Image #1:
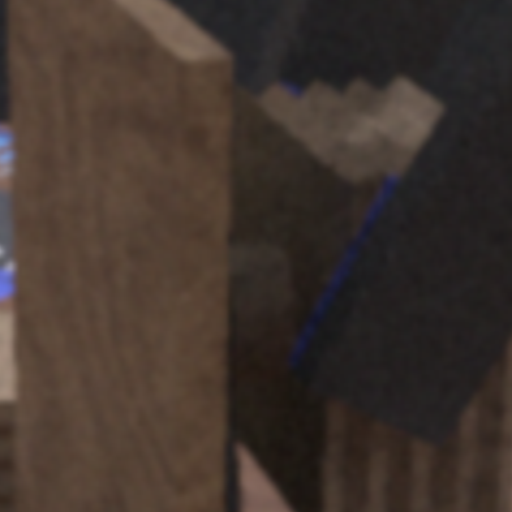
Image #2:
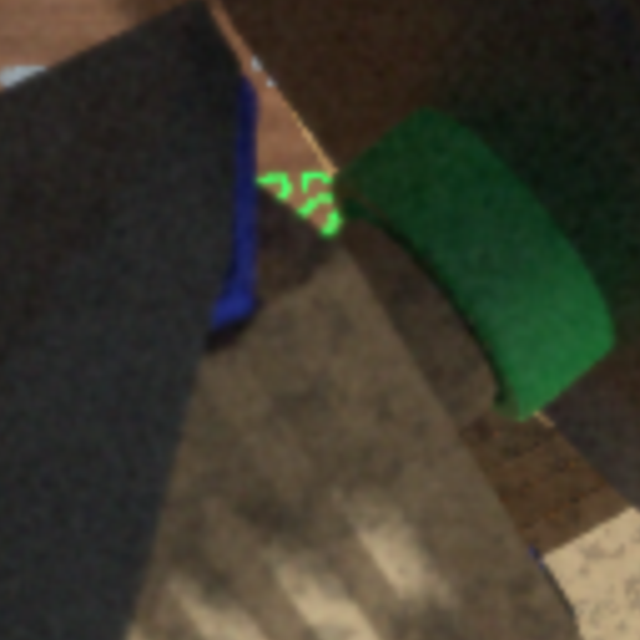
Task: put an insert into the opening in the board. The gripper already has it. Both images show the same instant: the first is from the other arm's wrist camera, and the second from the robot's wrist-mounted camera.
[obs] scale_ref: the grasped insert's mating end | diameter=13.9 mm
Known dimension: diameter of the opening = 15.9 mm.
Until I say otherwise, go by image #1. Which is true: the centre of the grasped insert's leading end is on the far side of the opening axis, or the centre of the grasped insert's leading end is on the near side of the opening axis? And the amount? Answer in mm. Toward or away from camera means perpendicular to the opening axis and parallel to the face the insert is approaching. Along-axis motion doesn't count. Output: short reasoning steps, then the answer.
Image #1: leading end at (217, 315), opening at (205, 338)
Image #2: leading end at (423, 307), opening at (422, 300)
Let g be the gap along the axis, d the offset away from image #1's camera, and s the offset downward in image #1
s ≈ -2.2 mm
In image #1 it looks 1.3 mm out along the axis: 0.97 g - 0.23 d = 1.3
In image #2 it looks 0.4 mm across the axis (down is positive): 0.61 d - 0.79 s = 0.4
Solving: g = 0.8 mm, d = -2.2 mm
Final answer: Near side, 2.2 mm
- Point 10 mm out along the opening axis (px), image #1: (300, 332)
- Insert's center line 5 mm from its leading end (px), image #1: (265, 312)
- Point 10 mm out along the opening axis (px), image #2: (296, 402)
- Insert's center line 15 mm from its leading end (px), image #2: (227, 466)
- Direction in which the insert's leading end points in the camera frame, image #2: [0.78, -0.58, 0.23]
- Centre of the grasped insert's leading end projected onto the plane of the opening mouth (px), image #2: (434, 299)
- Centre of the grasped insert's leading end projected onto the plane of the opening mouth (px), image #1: (209, 315)
